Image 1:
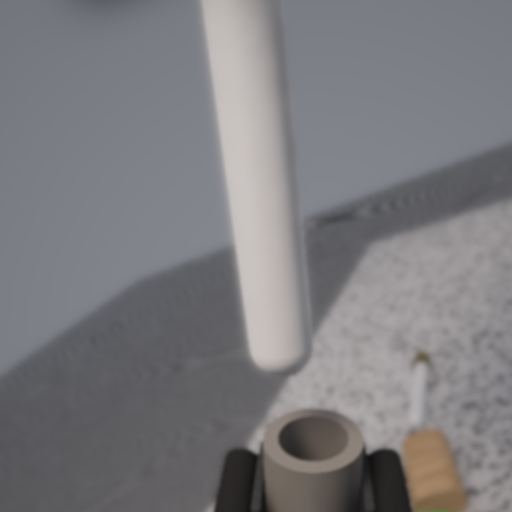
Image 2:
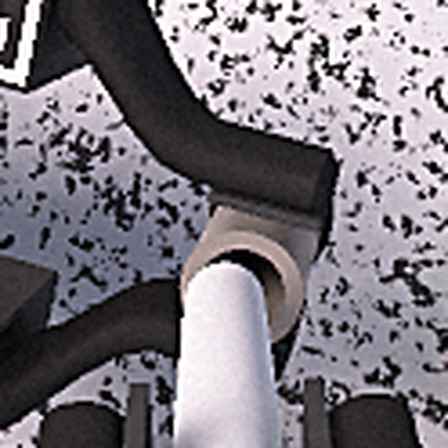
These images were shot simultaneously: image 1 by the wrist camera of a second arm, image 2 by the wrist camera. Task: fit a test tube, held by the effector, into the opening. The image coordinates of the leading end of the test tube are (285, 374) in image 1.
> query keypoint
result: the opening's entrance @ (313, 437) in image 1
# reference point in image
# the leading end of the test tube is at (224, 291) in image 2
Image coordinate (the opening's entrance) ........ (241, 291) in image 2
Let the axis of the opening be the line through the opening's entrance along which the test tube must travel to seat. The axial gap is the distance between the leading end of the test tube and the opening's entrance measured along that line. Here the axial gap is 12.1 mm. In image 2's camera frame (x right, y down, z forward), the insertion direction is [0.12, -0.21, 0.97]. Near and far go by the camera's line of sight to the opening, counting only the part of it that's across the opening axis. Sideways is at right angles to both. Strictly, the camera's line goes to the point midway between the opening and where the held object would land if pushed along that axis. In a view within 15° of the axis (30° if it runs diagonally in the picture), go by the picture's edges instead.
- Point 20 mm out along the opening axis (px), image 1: (314, 319)
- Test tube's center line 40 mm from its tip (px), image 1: (247, 48)
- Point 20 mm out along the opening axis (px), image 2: (216, 352)
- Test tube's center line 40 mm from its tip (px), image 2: (227, 428)
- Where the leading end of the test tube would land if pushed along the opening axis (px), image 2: (239, 258)
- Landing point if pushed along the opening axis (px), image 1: (286, 442)
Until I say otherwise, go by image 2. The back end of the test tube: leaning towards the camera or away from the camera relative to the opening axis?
Towards
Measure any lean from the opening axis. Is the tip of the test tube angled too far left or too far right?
Too far left
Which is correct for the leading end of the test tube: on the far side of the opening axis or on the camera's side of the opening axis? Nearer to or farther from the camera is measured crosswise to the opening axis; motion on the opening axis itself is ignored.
Camera's side
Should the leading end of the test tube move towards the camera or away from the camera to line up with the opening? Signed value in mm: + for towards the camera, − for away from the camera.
-3.8
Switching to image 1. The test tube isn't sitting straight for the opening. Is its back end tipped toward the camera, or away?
Away
